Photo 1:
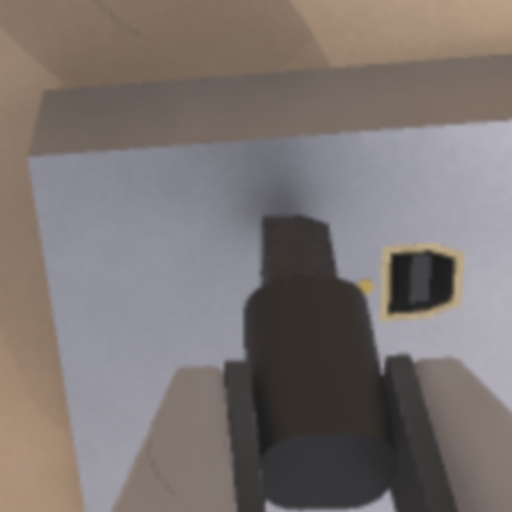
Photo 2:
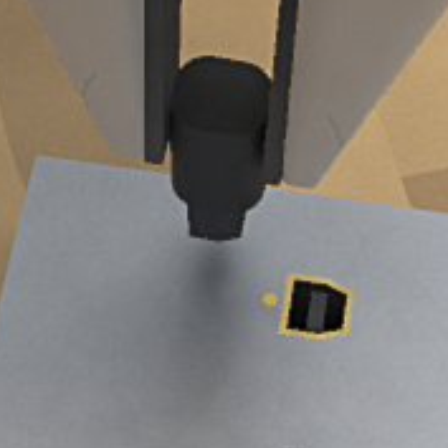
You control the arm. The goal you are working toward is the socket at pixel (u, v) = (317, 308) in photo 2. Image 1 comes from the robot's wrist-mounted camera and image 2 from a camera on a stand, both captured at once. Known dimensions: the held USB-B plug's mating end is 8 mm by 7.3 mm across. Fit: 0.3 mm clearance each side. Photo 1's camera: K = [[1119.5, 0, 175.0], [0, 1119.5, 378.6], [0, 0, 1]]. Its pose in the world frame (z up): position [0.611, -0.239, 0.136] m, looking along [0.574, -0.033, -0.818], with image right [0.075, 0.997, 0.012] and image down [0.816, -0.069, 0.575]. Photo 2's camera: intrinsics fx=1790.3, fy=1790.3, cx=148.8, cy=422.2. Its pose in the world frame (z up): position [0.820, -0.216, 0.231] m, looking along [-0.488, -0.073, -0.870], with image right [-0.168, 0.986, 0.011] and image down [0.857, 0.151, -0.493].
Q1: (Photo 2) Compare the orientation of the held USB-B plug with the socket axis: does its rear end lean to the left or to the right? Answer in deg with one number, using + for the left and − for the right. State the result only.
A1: 1

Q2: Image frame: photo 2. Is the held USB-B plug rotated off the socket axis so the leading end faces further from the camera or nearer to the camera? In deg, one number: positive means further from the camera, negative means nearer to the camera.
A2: 10

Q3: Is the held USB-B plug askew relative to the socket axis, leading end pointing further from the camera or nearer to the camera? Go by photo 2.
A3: Further

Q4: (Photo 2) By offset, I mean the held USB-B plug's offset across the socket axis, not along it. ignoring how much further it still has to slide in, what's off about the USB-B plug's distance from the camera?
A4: it's too far

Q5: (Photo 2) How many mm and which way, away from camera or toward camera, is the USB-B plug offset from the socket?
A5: 9.9 mm away from the camera.
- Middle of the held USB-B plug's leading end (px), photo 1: (293, 243)
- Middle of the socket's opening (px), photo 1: (421, 281)
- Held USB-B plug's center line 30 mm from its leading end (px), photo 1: (322, 446)
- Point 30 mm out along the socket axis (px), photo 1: (481, 437)
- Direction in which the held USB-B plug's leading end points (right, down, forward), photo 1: [-0.01, -0.71, 0.71]
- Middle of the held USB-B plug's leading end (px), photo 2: (219, 216)
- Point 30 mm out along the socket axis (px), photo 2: (339, 177)
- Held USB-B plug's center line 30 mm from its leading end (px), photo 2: (221, 108)
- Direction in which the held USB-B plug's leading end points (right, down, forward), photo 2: [0.03, 0.34, 0.94]
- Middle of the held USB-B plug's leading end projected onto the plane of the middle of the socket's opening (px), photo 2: (217, 238)
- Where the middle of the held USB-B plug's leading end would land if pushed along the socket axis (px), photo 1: (289, 221)

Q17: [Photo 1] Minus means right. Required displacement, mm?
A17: -12.6 mm

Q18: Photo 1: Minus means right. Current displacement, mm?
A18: 12.6 mm
